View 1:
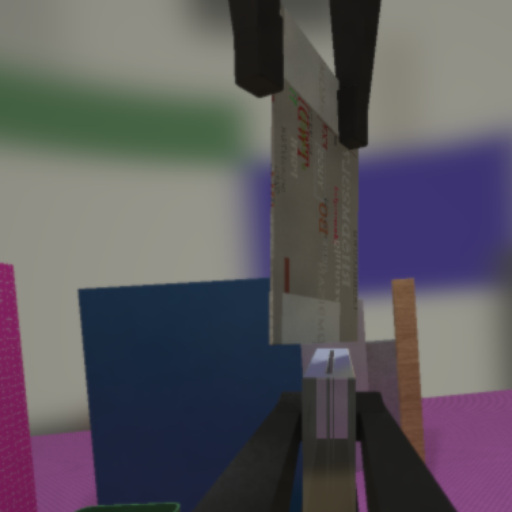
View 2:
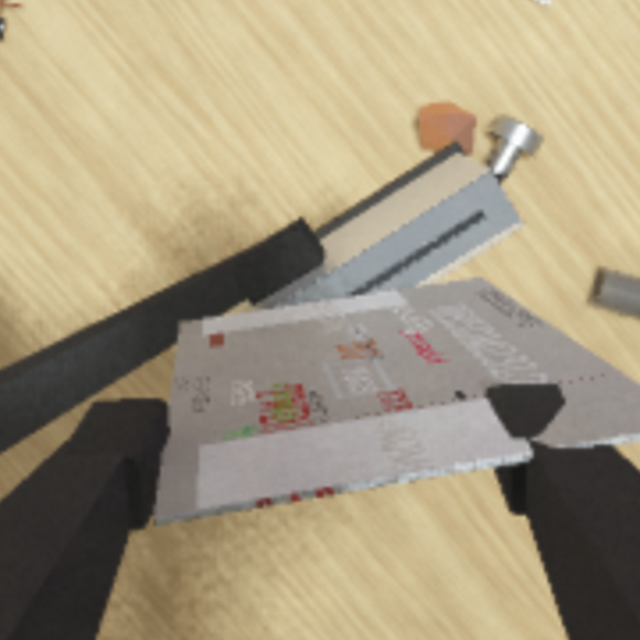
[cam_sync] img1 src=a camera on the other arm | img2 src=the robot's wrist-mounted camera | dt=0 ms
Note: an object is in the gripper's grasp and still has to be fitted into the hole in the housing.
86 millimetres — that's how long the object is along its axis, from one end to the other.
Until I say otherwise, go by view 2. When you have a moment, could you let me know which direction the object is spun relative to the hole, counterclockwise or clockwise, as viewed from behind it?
Clockwise

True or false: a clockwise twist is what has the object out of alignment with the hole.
True

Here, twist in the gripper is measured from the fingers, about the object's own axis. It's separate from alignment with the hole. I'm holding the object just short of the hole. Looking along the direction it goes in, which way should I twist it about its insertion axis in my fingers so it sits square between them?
Clockwise

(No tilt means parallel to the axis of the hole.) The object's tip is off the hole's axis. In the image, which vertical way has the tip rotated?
Down

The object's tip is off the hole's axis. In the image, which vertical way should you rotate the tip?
Up

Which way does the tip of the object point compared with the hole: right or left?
Left

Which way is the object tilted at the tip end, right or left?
Left

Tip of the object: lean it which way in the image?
Right

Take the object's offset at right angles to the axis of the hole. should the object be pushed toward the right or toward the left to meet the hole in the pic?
toward the right

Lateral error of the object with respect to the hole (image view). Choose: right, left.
Left

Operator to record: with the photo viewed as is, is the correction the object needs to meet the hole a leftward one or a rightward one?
Rightward
